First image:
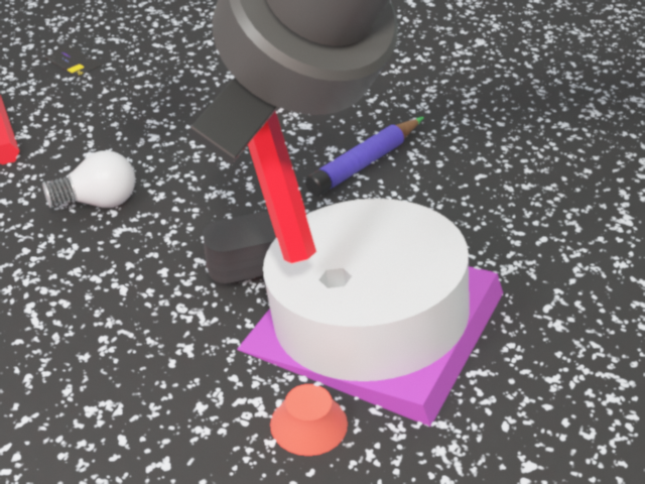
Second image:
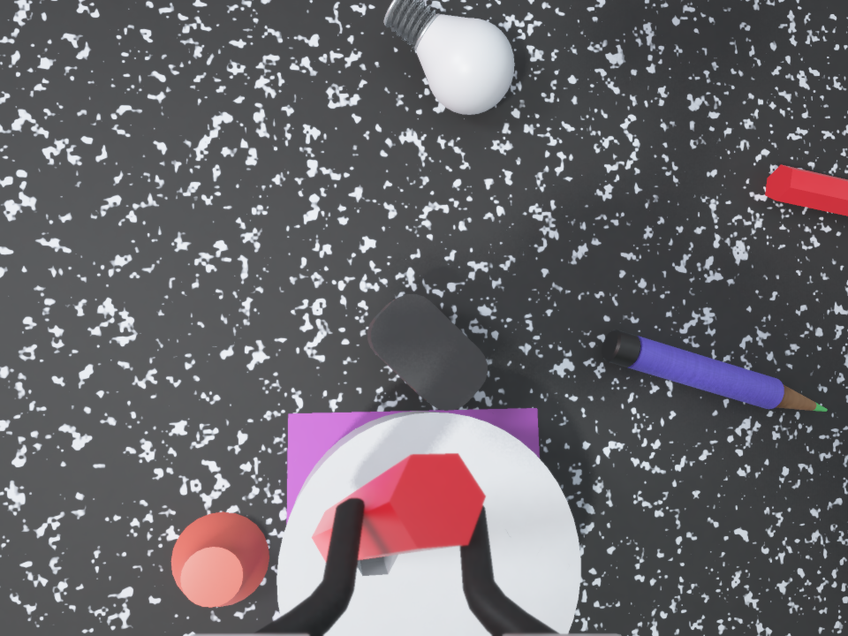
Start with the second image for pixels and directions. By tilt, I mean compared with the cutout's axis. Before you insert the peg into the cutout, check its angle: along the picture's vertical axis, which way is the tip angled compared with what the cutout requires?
Down

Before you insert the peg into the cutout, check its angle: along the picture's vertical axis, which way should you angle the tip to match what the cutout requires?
Up

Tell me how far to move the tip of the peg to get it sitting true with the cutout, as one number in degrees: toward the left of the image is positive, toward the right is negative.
-10°

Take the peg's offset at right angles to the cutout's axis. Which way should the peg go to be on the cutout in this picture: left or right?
right

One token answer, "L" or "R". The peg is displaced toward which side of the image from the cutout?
L

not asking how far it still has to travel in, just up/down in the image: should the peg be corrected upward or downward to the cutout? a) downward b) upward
a

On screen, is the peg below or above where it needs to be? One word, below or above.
above

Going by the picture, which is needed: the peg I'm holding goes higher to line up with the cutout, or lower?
lower
